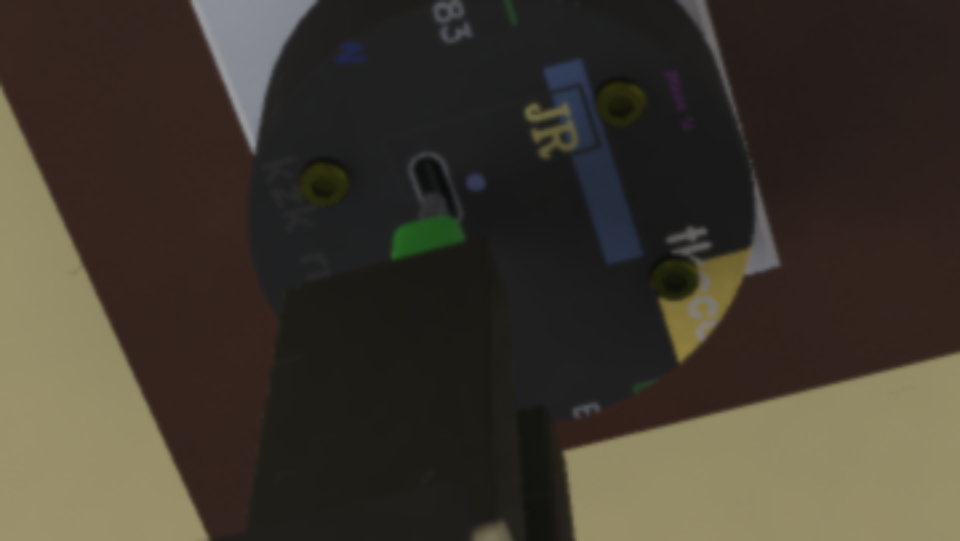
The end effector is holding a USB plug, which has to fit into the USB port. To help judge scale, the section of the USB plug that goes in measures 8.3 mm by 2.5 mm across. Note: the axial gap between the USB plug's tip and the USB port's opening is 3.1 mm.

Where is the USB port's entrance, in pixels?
(435,191)
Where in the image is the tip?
(441,224)
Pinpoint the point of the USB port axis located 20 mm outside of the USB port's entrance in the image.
(436,309)
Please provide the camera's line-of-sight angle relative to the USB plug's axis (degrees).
34
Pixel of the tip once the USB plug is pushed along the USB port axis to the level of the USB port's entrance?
(441,207)
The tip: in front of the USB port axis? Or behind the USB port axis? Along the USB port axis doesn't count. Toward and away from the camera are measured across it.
behind
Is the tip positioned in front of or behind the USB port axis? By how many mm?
2.0 mm behind
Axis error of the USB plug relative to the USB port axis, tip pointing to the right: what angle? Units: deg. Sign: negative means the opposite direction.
2
